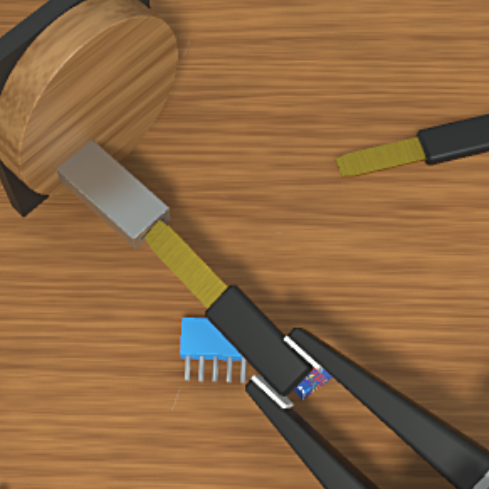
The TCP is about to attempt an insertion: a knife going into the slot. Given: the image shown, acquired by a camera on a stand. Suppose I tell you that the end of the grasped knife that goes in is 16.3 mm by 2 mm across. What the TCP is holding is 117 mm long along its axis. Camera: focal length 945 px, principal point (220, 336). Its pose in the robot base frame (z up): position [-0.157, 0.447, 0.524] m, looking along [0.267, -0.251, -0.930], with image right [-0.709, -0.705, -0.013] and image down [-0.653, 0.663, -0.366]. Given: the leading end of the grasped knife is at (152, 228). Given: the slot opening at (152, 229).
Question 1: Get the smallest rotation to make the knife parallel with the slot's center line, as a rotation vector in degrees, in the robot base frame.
[0, 5, 3]
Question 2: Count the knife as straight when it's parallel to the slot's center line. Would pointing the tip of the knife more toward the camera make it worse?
Yes
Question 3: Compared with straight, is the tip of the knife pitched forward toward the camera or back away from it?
The tip is pitched forward toward the camera.
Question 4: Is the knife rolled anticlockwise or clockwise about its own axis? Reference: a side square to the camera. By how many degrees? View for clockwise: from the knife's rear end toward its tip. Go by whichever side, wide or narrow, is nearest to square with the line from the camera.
anticlockwise, 15 degrees
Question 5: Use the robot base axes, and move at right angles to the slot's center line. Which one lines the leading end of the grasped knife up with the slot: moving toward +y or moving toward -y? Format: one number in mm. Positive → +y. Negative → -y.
-1.1
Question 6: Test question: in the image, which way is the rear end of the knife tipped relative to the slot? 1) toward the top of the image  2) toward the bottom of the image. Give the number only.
2
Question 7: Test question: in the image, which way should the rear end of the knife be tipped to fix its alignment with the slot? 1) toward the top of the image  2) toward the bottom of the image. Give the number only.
1
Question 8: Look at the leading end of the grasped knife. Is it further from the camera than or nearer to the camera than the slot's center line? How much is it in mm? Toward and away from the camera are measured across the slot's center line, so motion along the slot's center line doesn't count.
Unclear from this view: probably between 8.0 mm nearer and 2.0 mm further. I'd look again from closer, or from another side.
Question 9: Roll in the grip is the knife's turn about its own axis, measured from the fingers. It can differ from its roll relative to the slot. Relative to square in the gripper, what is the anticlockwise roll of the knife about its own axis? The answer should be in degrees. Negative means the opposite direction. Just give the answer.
3
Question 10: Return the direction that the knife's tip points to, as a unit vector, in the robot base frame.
[1.00, -0.05, 0.08]
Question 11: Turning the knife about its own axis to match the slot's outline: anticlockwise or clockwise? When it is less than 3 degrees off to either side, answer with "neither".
clockwise
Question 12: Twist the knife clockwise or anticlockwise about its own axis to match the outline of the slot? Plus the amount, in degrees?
clockwise, 30 degrees
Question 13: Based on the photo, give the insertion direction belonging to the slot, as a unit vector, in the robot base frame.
[1.00, 0.00, 0.00]
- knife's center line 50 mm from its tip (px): (213, 293)
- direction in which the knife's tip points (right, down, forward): [-0.67, -0.71, 0.20]
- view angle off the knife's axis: 71 degrees
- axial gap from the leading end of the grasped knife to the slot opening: 1.6 mm
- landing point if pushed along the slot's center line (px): (150, 226)
